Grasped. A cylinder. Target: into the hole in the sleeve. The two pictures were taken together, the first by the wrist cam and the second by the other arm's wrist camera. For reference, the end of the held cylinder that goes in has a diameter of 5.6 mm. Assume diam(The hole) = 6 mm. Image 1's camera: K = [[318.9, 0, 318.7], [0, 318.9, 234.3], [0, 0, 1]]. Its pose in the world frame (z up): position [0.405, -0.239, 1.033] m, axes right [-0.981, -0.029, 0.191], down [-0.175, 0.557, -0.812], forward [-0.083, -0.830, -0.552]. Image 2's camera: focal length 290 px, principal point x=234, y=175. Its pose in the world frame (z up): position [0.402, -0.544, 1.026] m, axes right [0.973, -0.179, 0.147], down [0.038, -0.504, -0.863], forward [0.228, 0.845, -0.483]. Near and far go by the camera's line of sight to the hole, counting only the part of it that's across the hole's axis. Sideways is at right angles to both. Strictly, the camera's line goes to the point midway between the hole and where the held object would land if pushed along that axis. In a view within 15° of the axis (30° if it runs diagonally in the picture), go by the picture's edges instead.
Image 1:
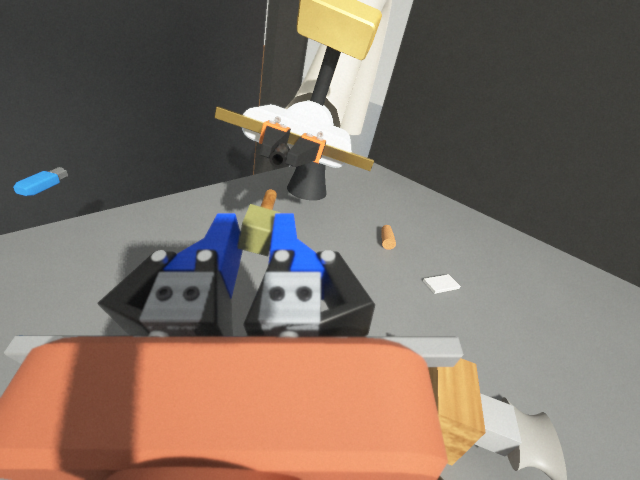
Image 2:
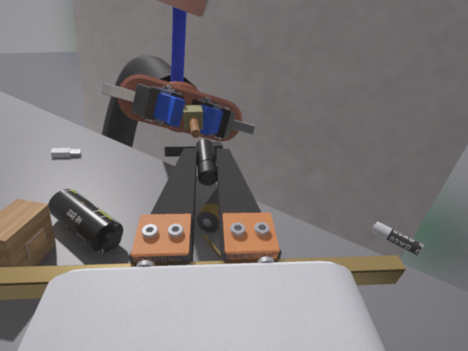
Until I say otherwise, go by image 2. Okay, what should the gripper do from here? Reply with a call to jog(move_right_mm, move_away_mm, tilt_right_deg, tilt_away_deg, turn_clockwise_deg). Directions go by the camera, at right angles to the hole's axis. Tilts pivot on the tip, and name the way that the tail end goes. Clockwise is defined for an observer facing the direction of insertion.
jog(3.9, -9.7, 2, -9, 0)
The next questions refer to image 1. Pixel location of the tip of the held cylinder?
x=271, y=194
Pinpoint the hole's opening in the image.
x=277, y=159
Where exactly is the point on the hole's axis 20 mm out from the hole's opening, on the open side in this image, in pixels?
x=272, y=168
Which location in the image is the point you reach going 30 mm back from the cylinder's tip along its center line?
x=259, y=228
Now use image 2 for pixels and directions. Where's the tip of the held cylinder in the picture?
x=195, y=133
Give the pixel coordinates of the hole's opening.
x=204, y=146
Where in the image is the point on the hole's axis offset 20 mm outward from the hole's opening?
x=202, y=127
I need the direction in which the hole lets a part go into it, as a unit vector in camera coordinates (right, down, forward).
[0.15, 0.62, -0.77]
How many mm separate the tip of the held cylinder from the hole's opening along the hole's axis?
29.7 mm
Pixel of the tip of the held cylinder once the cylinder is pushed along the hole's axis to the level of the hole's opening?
x=198, y=162
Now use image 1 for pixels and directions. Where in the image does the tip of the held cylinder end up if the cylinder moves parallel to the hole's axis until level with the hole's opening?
x=278, y=178
